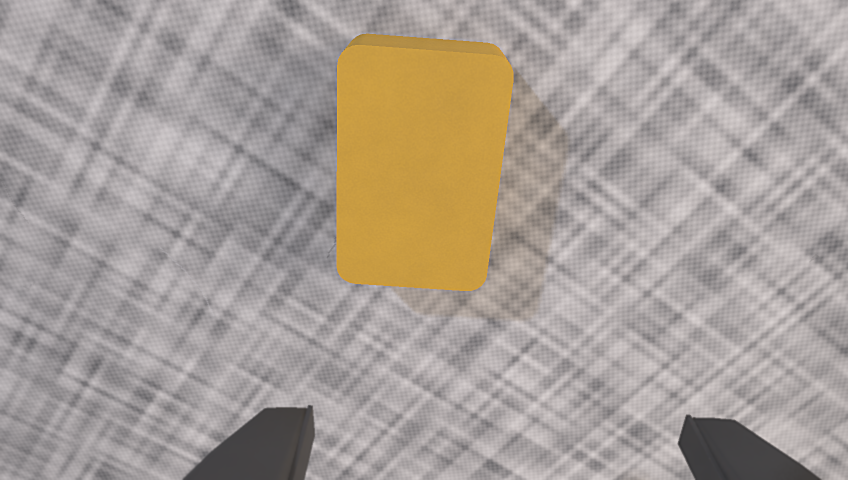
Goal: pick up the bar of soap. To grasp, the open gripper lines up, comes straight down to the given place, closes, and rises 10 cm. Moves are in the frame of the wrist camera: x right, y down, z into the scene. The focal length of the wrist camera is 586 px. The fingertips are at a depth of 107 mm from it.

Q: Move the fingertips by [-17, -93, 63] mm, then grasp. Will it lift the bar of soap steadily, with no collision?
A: No.
